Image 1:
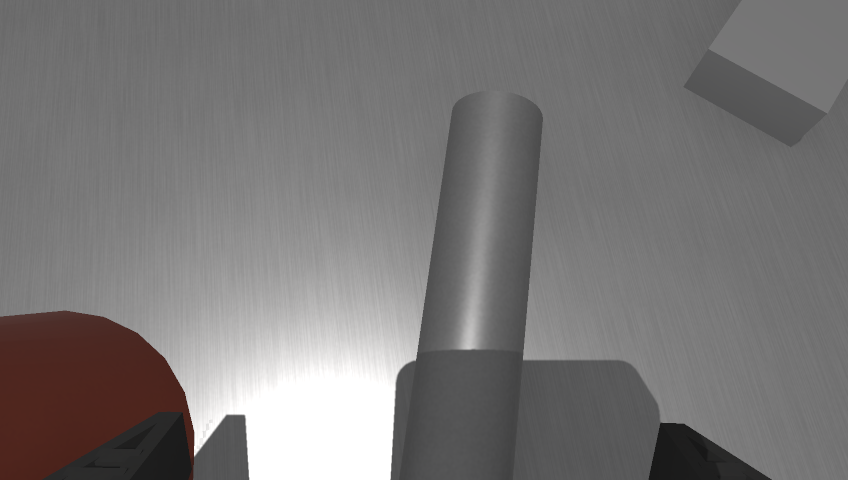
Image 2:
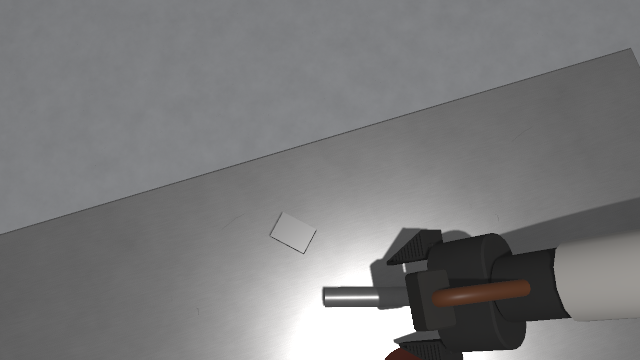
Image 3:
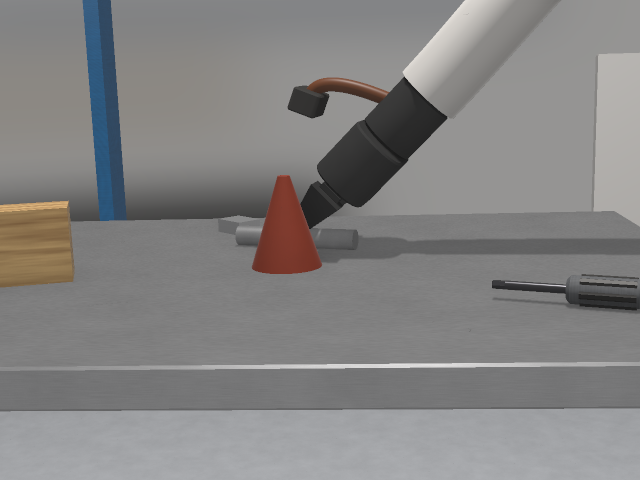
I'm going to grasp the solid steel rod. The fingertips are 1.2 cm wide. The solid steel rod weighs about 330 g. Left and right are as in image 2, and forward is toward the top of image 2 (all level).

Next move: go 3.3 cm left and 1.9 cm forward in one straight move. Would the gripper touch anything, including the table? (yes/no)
no
